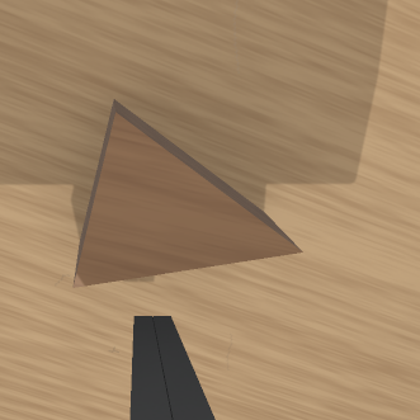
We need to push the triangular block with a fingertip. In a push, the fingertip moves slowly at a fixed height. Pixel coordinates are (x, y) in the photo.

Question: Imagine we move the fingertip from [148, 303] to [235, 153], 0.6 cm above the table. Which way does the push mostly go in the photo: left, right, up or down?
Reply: up

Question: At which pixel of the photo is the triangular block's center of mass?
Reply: [158, 201]

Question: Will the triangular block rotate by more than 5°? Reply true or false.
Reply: true
